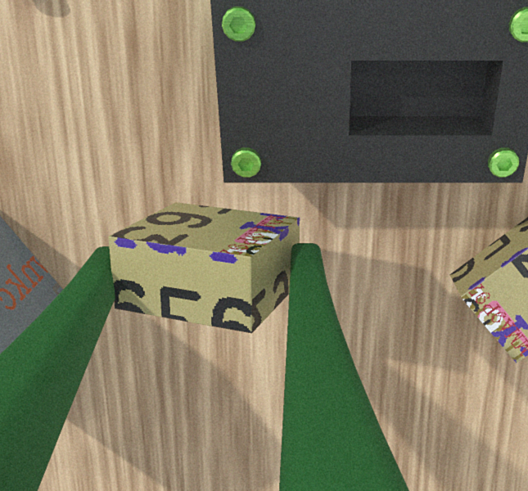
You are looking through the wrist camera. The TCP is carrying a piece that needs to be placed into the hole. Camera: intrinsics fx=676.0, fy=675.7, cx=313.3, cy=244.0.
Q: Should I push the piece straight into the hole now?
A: No. Swing the piece's rear end 18° right and 14° farther from the camera, pivoting on its leading end. Move the piece 43.4 mm right and 29.1 mm closer to the camera. Then slide it straight in.
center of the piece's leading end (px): (237, 242)
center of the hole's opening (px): (423, 99)
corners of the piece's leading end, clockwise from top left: (176, 201), (300, 217), (299, 283), (179, 264)
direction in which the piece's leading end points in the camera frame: [0.32, -0.31, 0.89]
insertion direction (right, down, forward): [-0.01, -0.53, 0.85]
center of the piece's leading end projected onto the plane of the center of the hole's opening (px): (239, 227)
